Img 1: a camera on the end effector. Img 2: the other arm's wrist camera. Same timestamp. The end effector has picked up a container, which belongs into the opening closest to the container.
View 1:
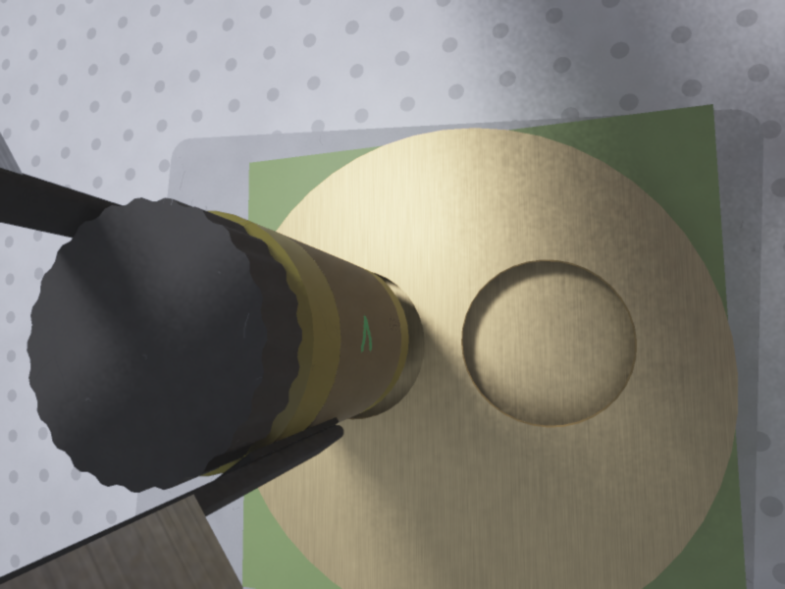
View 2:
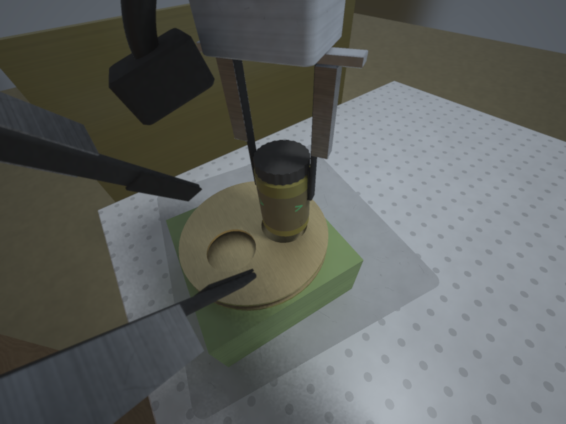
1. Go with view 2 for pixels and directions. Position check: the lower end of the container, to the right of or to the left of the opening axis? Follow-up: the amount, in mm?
Right, 2.4 mm
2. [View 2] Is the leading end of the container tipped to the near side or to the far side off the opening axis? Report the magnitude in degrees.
0 degrees
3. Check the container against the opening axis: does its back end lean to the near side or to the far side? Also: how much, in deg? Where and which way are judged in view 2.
0 degrees
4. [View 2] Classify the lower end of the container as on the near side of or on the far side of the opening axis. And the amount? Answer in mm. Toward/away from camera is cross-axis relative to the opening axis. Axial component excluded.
Near side, 0.7 mm
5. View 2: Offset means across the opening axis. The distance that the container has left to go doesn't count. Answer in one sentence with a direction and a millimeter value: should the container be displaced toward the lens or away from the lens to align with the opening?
It should be displaced 0.7 mm away from the lens.
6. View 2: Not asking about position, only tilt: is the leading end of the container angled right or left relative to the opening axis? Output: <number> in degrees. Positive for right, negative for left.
0
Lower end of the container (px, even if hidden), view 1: (336, 338)
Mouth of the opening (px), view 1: (351, 343)
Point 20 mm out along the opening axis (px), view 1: (329, 344)
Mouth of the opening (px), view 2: (284, 223)
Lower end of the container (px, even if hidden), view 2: (285, 218)
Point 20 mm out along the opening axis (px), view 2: (283, 212)
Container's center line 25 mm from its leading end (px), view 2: (284, 203)
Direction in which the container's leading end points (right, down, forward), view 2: [0.05, 0.65, 0.76]
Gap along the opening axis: 10.1 mm
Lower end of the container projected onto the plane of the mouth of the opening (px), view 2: (286, 223)
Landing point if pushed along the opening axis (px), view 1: (347, 338)
